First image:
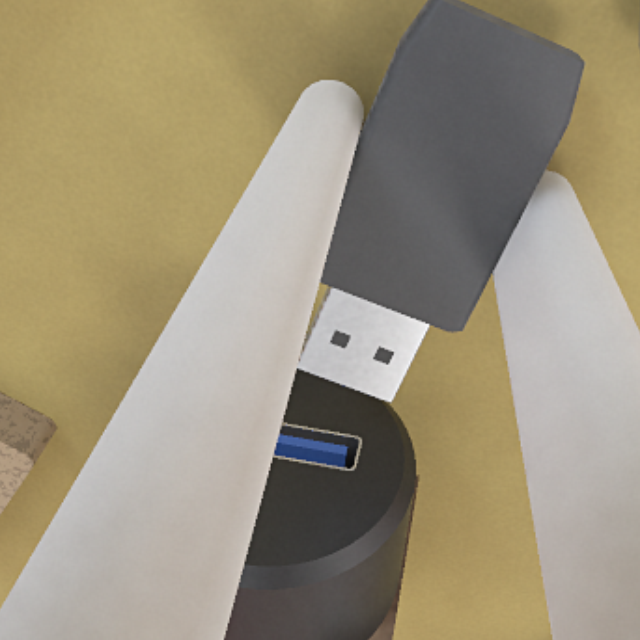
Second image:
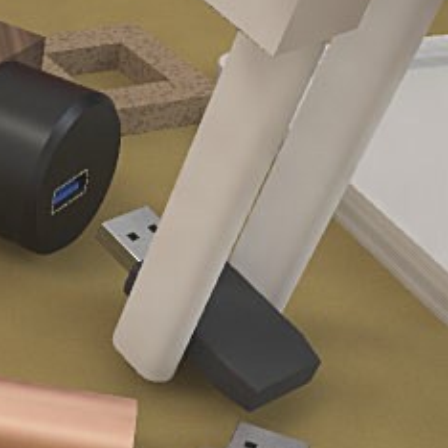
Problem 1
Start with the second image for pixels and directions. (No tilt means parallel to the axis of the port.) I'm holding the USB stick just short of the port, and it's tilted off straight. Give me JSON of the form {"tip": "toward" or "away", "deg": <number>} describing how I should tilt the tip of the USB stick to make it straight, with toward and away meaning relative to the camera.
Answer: {"tip": "toward", "deg": 5.7}
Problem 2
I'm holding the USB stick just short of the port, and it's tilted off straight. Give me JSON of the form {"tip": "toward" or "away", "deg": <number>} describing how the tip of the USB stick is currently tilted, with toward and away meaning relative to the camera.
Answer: {"tip": "away", "deg": 5.7}
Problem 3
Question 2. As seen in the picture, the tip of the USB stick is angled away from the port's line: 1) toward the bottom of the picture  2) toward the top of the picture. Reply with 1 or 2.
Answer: 2
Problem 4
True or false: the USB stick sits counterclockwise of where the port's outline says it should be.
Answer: True.
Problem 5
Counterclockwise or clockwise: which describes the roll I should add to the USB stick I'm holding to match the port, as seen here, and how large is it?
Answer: Clockwise, 3.8°.
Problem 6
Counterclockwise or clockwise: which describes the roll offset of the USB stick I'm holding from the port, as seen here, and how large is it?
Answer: Counterclockwise, 3.8°.
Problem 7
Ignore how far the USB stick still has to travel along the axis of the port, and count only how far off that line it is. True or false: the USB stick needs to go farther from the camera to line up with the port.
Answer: True
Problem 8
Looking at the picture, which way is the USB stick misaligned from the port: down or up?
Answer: Down
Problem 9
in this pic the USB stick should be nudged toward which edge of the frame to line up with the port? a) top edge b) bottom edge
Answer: a
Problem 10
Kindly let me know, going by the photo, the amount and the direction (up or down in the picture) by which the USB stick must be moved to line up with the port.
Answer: Up, 1.6 mm
